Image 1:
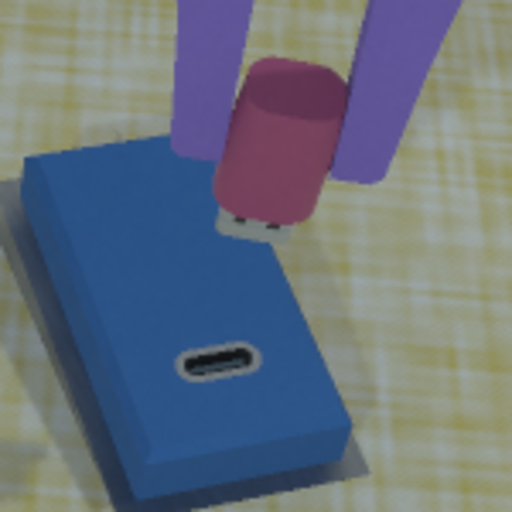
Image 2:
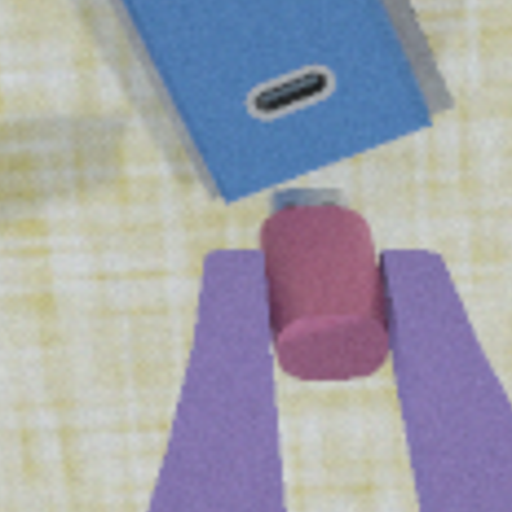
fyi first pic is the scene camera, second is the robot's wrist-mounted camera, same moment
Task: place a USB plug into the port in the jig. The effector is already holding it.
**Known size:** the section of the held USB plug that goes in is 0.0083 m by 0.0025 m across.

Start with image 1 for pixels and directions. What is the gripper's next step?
Swing the USB plug's tail end 4.0 degrees further from the camera, pivoting on its tip. Roll it 24.2 degrees anticlockwise, as seen from its tail end. Then slide it straight in.
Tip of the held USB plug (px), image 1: (252, 232)
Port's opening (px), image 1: (218, 362)
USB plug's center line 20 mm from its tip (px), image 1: (288, 115)
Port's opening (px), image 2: (290, 92)
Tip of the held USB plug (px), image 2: (306, 197)
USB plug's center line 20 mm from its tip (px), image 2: (327, 319)
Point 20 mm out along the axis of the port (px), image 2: (303, 181)
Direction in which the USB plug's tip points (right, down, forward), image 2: [-0.03, -0.52, 0.86]
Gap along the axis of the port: 2.3 cm
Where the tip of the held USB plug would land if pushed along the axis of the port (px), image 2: (291, 92)
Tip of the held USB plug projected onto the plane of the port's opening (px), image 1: (218, 362)
